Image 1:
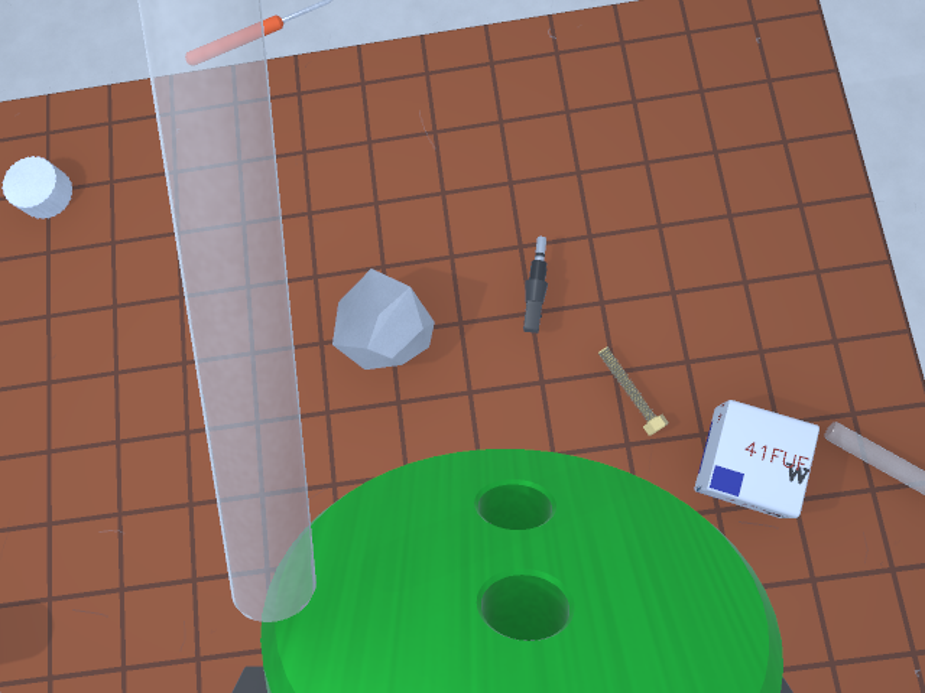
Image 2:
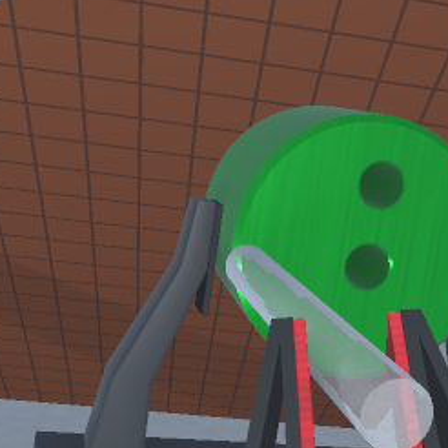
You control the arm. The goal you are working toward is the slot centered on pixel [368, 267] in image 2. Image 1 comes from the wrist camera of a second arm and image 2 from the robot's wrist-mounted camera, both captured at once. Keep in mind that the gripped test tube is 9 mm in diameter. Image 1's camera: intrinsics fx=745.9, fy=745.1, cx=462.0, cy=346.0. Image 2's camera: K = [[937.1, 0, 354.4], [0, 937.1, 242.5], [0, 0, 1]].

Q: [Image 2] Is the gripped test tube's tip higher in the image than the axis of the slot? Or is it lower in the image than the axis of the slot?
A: higher
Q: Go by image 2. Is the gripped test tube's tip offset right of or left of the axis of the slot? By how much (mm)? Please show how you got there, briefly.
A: Tip at (246,265), slot at (368,267)
Gap along the axis ≈ 3.2 mm
Pushed straight in, it lands at (243,262)
Its miss has a component of 125.1 px left
Scale that way ≈ 4.48 px/mm
Offset = 125.1 / 4.48 = 27.9 mm
Final answer: left, 27.9 mm
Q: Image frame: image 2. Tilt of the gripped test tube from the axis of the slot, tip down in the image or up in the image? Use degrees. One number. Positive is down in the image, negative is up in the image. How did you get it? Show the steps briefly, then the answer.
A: Tip at (246,265)
50 mm back along its center line: (305,324)
If it were straight, that would be at (301,327)
The difference has a component of 3.2 px up in the image
At about 6.07 px/mm, that's 3.2 / 6.07 = 0.5 mm
Its back end leans asin(0.5 / 50) = 1° that way, so its tip points down in the image
Final answer: 1
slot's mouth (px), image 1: (525,602)
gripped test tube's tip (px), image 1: (275,594)
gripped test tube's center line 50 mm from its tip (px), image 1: (217,130)
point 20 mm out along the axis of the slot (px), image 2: (398,287)
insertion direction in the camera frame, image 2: [-0.29, -0.18, 0.94]
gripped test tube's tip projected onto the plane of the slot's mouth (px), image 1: (278,615)
